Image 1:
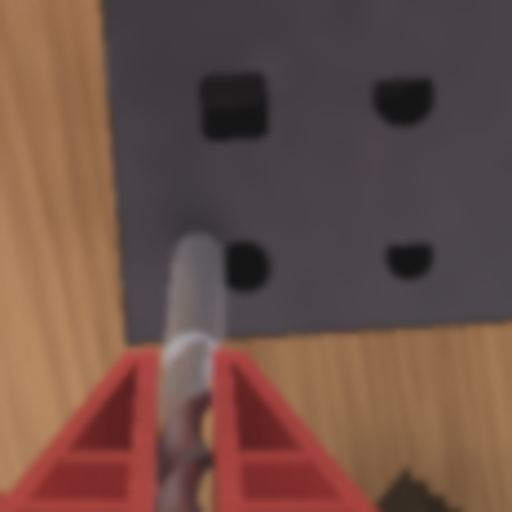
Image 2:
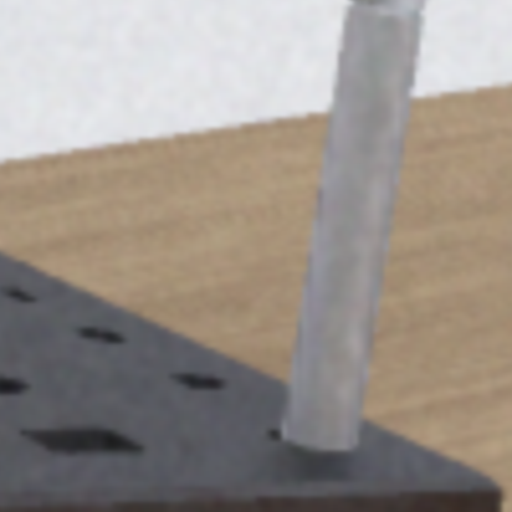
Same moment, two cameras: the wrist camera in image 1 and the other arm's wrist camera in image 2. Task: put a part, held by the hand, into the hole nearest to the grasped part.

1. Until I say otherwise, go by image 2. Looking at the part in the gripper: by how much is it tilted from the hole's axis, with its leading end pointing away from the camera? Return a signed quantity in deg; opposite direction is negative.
0
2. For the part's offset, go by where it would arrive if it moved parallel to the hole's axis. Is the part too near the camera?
Yes
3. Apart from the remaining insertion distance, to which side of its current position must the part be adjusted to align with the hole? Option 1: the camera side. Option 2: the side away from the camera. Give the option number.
2
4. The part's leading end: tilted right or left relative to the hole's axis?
left
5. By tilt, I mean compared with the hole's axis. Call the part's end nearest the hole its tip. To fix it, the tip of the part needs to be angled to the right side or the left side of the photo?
It needs to be angled to the right side.
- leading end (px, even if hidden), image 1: (198, 255)
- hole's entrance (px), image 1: (243, 267)
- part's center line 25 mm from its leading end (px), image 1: (194, 336)
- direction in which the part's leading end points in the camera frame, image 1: [0.03, -0.31, 0.95]
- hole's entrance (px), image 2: (305, 435)
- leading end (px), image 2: (317, 448)
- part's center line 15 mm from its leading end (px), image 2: (349, 242)
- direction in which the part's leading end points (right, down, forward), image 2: [-0.14, 0.97, 0.18]
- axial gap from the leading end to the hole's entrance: 0.3 mm
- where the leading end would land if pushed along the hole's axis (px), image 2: (317, 451)
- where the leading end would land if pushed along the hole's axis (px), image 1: (198, 255)
